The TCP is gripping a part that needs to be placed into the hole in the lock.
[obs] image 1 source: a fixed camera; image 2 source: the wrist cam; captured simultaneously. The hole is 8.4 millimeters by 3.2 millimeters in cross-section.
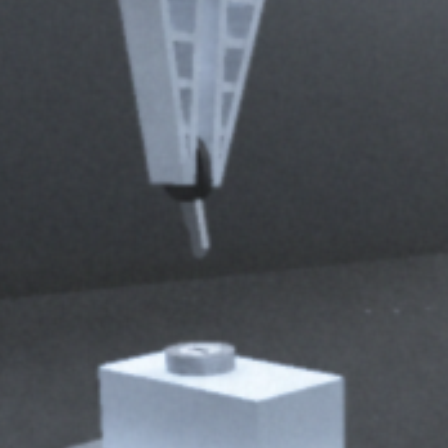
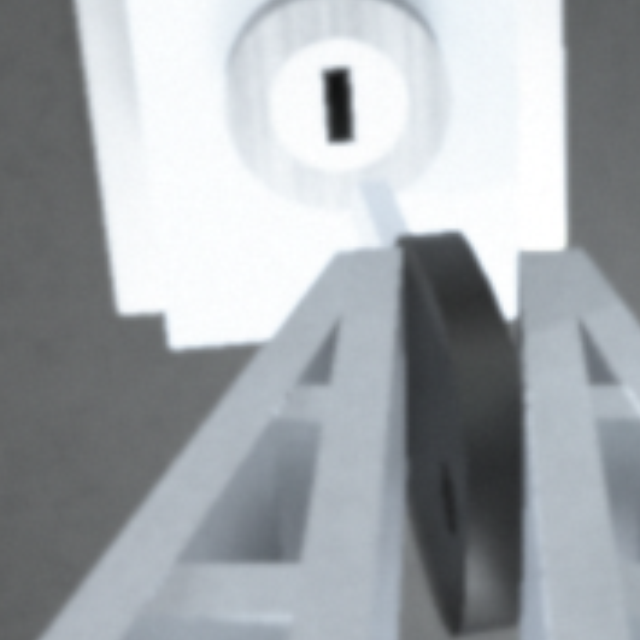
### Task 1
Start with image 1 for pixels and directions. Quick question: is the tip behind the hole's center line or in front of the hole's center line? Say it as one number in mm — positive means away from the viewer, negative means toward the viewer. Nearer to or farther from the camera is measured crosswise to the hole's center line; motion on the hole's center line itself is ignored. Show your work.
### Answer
Image 1: tip at [199, 256], hole at [199, 349]
Image 2: tip at [366, 207], hole at [338, 105]
Let g be the gap along the axis, d the offset away from image 1's camera, and s the offset to the right in image 1
s ≈ 0.8 mm
In image 1 it looks 30.3 mm out along the axis: 0.98 g + 0.21 d = 30.3
In image 2 it looks 1.2 mm across the axis (right is positive): -0.72 d - 0.7 s = 1.2
Solving: g = 31.4 mm, d = -2.4 mm
Final answer: -2.4

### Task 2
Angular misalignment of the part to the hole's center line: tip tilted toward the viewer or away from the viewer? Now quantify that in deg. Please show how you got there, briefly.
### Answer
If it were straight, the part would be seen about 81° from end-on
It's seen about 79° from end-on
Its rear end leans 81 - 79 = 2° toward the viewer, so its tip points away from the viewer
Final answer: Away, 2 degrees

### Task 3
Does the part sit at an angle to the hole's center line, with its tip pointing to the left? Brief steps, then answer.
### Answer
Tip at [199, 256]
20 mm back along its center line: [189, 196]
If it were straight, that would be at [197, 195]
The difference has a component of 8.1 px to the left
At about 3.12 px/mm, that's 8.1 / 3.12 = 2.6 mm
Its rear end leans asin(2.6 / 20) = 7° that way, so its tip points to the right
Final answer: No

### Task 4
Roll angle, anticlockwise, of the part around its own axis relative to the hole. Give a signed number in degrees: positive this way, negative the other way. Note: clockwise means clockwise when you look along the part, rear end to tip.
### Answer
-2

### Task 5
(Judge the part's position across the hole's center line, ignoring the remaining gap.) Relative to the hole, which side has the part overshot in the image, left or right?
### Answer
Right

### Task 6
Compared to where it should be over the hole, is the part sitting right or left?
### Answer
right
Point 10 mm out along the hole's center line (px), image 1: [198, 320]
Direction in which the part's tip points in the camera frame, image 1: [0.16, 0.94, 0.30]
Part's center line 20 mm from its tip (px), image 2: [419, 343]
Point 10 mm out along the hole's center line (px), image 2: [342, 141]
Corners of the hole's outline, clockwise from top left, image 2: [319, 67], [352, 64], [357, 143], [325, 146]
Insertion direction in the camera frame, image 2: [-0.12, -0.35, 0.93]
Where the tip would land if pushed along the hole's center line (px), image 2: [348, 81]
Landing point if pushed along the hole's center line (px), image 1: [202, 351]

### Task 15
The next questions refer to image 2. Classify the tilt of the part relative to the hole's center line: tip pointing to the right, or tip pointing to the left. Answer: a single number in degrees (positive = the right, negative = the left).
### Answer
-6

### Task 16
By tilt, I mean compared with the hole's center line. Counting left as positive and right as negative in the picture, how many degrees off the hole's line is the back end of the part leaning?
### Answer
-6°

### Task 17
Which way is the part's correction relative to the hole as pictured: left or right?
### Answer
Left
